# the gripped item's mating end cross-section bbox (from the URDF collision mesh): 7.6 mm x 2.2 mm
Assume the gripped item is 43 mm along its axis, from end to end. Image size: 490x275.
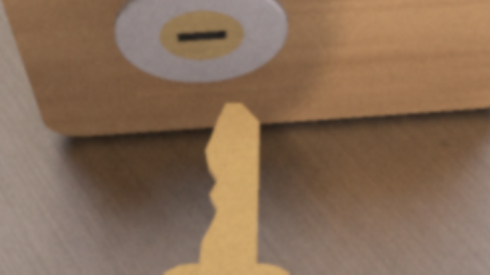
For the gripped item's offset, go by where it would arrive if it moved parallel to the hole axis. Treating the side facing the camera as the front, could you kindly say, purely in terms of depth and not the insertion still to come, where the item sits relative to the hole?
In front of it
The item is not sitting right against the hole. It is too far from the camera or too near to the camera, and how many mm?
Too near to the camera, by 0.8 mm.
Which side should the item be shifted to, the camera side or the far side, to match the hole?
The far side, 0.8 mm.
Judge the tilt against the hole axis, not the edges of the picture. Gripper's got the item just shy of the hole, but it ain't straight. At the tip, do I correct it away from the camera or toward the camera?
Away
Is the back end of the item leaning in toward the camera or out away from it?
away
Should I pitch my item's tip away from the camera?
Yes.
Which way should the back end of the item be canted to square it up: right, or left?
It should be canted right.
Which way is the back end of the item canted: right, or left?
It's canted left.
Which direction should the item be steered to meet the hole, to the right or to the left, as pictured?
It should be steered to the left.
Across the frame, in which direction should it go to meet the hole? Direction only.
left
